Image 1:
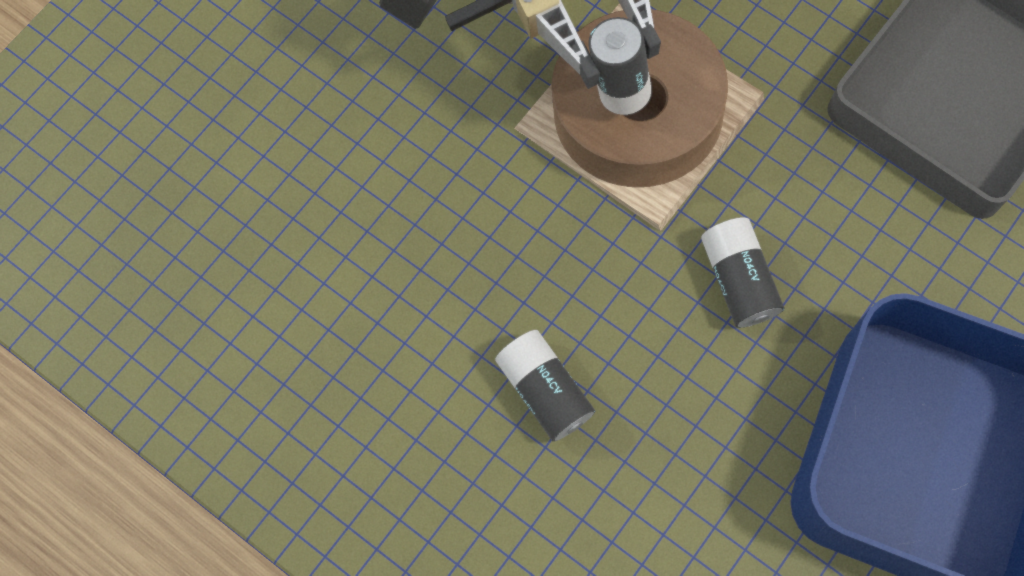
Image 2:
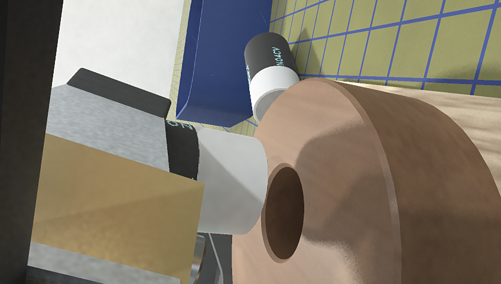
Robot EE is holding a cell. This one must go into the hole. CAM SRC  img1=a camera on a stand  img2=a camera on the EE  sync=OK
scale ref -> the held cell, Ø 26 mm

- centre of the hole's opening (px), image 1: (640, 96)
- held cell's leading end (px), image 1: (625, 91)
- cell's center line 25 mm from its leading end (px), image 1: (620, 67)
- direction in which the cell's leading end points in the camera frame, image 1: [0.17, 0.33, 0.93]
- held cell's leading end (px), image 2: (245, 185)
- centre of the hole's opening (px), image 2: (280, 211)
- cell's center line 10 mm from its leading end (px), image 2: (210, 180)
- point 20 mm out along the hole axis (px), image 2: (213, 207)
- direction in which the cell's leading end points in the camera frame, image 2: [0.89, 0.17, 0.43]
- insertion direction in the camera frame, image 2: [0.93, 0.12, 0.35]
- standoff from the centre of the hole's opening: 14 mm
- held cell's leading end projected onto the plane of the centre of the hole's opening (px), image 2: (290, 189)
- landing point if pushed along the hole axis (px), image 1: (625, 104)
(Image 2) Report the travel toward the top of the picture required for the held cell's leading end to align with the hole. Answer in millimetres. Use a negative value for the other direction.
-6
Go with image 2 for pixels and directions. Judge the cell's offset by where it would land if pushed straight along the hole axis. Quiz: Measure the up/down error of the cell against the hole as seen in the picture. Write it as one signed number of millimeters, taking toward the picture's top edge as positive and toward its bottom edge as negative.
+6 mm
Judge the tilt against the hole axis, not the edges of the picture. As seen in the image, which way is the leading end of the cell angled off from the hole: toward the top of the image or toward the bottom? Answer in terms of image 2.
bottom
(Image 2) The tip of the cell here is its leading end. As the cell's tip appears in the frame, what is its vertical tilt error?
Tip tilted down
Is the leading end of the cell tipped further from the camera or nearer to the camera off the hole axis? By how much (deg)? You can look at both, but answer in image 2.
5 degrees further
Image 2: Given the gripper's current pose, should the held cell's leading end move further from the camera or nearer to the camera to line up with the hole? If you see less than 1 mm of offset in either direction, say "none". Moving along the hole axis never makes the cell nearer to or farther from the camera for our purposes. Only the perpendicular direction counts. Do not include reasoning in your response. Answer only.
further
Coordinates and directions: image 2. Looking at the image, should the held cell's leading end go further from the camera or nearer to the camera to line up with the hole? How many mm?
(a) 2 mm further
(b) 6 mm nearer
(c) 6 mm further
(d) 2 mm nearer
c
